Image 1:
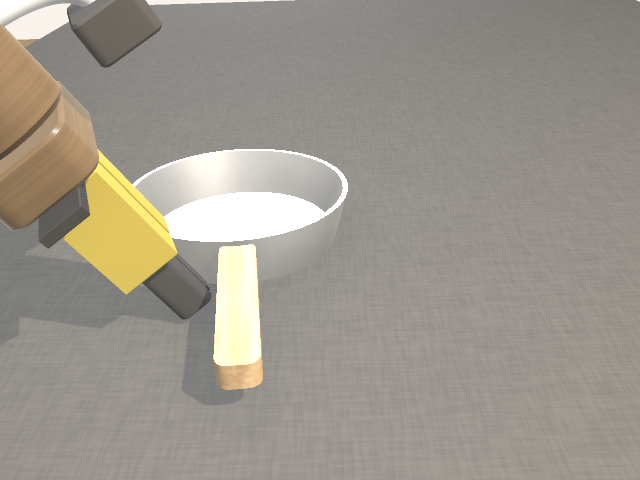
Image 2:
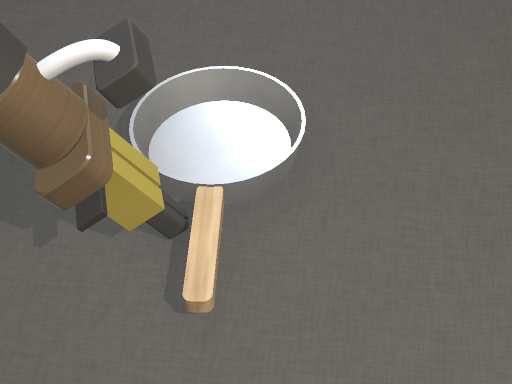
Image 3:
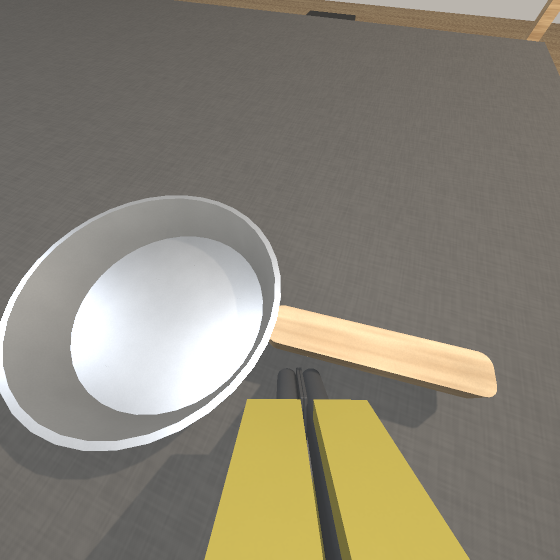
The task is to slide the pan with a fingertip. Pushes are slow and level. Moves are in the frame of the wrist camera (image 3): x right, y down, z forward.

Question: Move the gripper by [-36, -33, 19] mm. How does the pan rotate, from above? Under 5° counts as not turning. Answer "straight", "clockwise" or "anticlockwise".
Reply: anticlockwise
